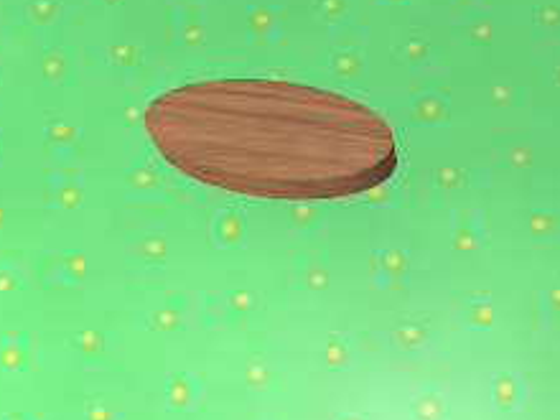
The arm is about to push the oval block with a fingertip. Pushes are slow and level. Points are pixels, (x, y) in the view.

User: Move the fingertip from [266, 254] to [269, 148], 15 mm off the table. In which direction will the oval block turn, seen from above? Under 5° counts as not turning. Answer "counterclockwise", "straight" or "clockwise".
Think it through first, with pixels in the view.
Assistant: In the view, it goes mostly up.
The center of mass is at [272, 139]. Projected to the push's height, it's at [270, 133].
The push's line passes through the center of mass.
Pushing up, through the center of mass, slides it with almost no turn.
Answer: straight
